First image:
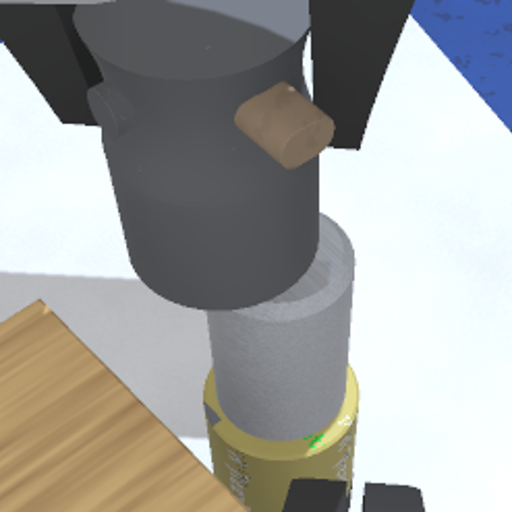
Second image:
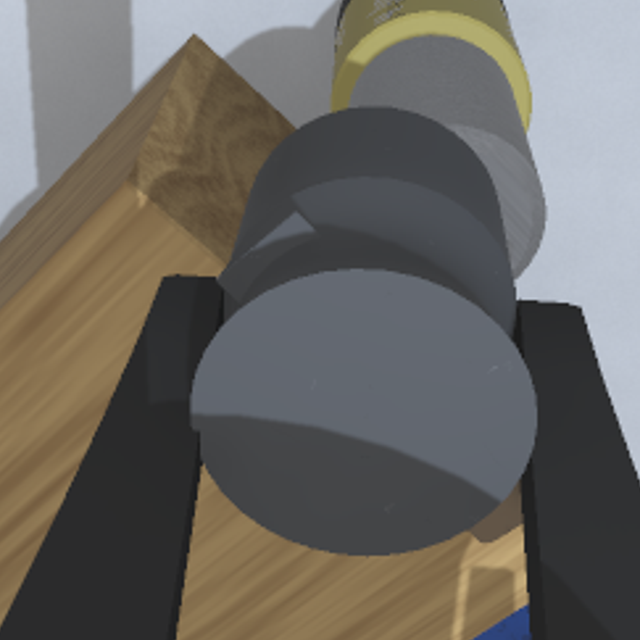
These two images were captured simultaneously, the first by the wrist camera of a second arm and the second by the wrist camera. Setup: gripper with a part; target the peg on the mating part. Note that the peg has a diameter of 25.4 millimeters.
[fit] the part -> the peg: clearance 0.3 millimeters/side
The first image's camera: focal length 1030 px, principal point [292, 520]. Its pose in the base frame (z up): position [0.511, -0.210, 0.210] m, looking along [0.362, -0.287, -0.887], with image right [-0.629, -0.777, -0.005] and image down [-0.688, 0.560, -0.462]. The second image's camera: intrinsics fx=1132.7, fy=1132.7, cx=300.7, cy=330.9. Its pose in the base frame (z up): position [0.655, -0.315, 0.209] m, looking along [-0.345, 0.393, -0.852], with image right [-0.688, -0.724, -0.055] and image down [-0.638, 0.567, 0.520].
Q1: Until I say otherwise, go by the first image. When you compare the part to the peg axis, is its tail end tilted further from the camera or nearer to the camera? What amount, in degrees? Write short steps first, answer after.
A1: Leading end at [223, 238]
30 mm back along its center line: [204, 78]
If it were straight, that would be at [209, 82]
The difference has a component of 4.0 px further from the camera
At about 5.05 px/mm, that's 4.0 / 5.05 = 0.8 mm
Its tail end leans asin(0.8 / 30) = 2° that way, so its leading end points nearer to the camera
So: further, 2 deg
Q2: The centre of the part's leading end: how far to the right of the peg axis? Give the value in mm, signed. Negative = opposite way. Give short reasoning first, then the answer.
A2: Leading end at [223, 238], peg at [277, 251]
Gap along the axis ≈ 1.7 mm
Pushed straight on, it lands at [224, 245]
Its miss has a component of 53.2 px to the left
Scale that way ≈ 6.16 px/mm
Offset = 53.2 / 6.16 = 8.6 mm
So: -8.6
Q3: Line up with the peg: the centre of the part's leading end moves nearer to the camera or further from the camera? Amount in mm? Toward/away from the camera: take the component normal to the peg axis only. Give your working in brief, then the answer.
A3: The first image: leading end at [223, 238], peg at [277, 251]
The second image: leading end at [372, 228], peg at [444, 228]
Let g be the gap along the axis, d the offset away from the first image's camera, and s the offset to the right in the first image
s ≈ -8.6 mm
In the first image it looks 2.3 mm out along the axis: 0.67 g + 0.74 d + 0.03 s = 2.3
In the second image it looks -1.1 mm out along the axis: 0.44 g - 0.9 d + 0.02 s = -1.1
Solving: g = 1.7 mm, d = 1.9 mm
So: nearer, 1.9 mm
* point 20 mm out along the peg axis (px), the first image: [275, 155]
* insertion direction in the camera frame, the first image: [0.01, 0.46, 0.89]
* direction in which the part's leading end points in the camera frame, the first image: [0.03, 0.48, 0.87]
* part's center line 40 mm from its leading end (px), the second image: [362, 411]
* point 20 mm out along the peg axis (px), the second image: [453, 310]
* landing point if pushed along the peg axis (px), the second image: [372, 221]
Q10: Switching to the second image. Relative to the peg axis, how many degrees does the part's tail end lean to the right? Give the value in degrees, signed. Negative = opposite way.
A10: -1
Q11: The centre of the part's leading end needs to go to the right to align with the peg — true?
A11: yes
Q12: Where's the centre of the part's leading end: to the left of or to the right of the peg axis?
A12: left
